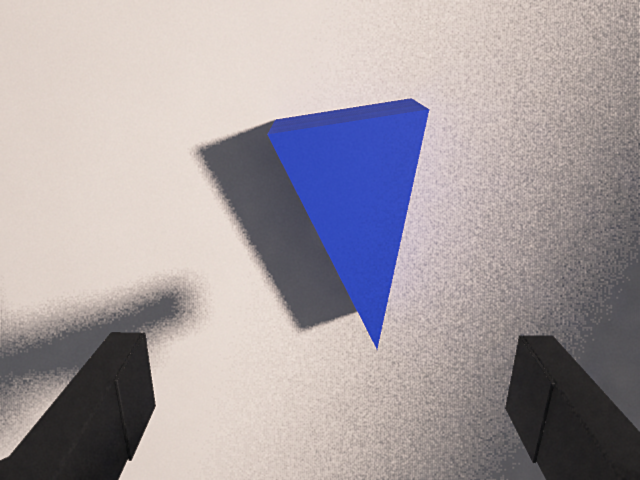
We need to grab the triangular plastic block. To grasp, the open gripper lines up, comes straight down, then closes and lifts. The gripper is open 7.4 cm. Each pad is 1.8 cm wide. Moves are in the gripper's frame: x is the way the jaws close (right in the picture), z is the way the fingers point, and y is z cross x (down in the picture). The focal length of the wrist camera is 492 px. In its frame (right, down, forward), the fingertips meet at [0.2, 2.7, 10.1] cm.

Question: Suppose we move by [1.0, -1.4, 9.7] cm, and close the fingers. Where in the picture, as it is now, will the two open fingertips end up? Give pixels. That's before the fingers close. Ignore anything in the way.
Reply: [254, 180] and [451, 182]

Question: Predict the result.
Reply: It's held firmly, and lifts cleanly.

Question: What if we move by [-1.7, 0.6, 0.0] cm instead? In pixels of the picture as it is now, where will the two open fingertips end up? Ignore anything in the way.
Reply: [73, 393] and [426, 395]

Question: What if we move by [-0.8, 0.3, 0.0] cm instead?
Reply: [115, 382] and [472, 384]
